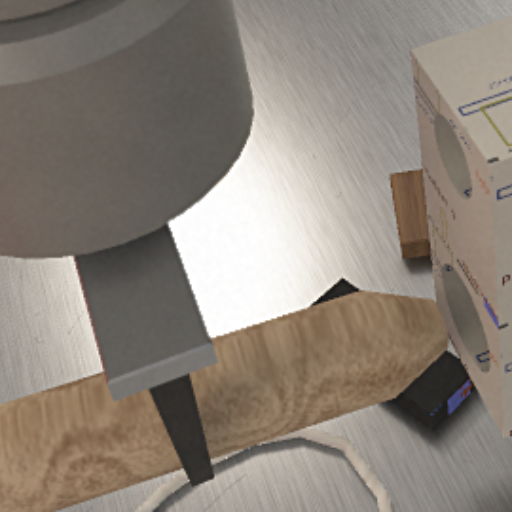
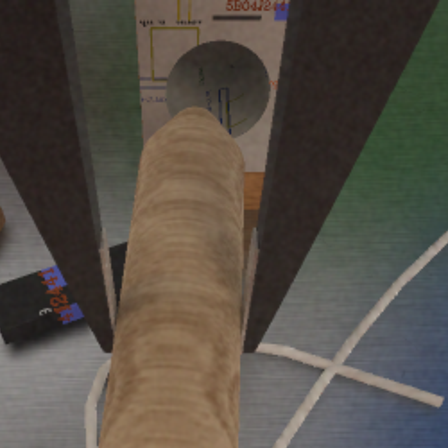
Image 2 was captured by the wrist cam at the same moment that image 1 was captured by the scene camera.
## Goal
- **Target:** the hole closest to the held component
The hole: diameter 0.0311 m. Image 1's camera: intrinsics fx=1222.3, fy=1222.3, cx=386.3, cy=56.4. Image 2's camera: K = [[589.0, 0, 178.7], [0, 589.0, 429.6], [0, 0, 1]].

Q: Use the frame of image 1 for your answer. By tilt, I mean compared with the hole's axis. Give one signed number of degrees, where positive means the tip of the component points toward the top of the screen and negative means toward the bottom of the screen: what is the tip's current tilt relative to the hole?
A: -3
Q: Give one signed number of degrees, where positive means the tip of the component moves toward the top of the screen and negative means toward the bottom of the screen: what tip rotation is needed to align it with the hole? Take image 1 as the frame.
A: 3
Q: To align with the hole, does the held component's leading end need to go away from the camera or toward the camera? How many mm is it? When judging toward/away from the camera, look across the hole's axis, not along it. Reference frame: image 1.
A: Toward, 9.6 mm
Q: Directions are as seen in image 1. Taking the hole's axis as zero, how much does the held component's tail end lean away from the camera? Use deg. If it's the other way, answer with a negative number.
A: 2
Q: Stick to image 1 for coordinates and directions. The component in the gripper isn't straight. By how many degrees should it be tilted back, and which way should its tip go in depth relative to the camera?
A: 2°, tip away from the camera
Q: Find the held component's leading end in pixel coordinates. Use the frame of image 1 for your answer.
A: (440, 323)
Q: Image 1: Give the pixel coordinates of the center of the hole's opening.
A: (465, 317)
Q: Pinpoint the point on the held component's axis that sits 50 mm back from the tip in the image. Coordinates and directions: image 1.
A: (266, 379)
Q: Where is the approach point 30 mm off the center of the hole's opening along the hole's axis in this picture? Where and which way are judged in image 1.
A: (363, 357)
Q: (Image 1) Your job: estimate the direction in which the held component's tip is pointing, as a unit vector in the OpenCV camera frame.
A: [0.95, -0.26, 0.19]
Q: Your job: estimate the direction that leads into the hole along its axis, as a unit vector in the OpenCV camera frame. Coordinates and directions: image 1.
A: [0.92, -0.30, 0.23]
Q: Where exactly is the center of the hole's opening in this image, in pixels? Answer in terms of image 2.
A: (217, 95)
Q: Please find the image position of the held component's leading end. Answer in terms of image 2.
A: (195, 128)
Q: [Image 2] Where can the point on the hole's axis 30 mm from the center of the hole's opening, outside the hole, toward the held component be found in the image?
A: (220, 163)
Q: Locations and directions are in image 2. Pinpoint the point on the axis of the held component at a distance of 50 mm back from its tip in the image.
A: (185, 251)
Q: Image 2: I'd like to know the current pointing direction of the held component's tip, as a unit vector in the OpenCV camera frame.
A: [0.07, -0.88, 0.46]
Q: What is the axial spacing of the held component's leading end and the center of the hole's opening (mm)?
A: 5.2 mm
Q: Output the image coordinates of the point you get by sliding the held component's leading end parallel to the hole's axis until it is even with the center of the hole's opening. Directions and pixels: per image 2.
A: (195, 117)
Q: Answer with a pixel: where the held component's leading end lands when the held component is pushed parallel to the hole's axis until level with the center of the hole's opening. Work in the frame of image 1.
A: (457, 317)
